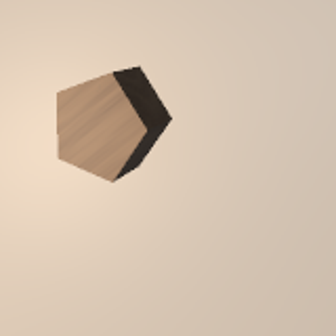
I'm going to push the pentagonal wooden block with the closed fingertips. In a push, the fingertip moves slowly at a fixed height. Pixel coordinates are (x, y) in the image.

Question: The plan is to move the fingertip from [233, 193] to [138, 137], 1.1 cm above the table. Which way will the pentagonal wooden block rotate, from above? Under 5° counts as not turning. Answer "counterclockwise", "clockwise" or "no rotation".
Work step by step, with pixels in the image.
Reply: In the image, it goes mostly left.
The center of mass is at [110, 121].
The push's line passes through the center of mass.
Pushing left, through the center of mass, slides it with almost no turn.
Answer: no rotation
